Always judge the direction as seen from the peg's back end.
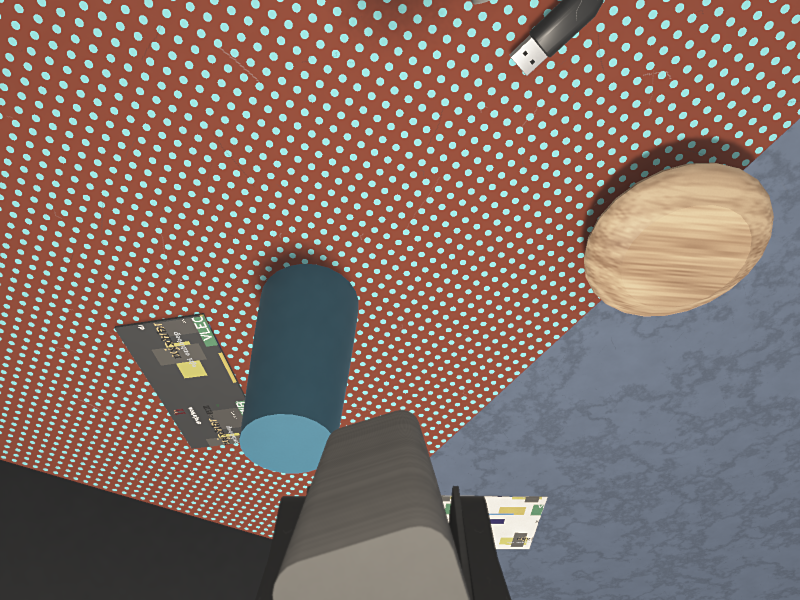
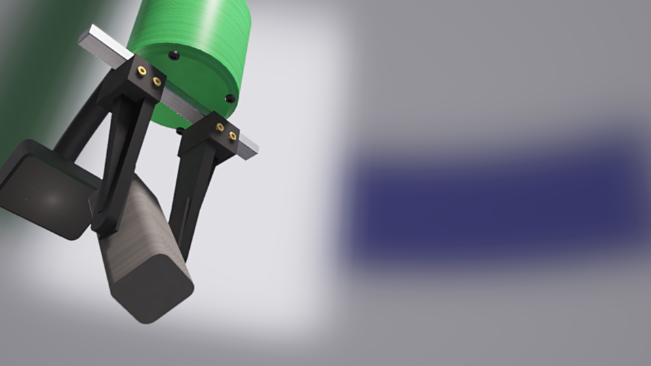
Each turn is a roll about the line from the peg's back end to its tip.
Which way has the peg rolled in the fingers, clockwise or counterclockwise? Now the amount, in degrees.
Counterclockwise, 17°
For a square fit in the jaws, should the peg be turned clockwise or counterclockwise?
Clockwise
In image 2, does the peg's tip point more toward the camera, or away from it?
Toward
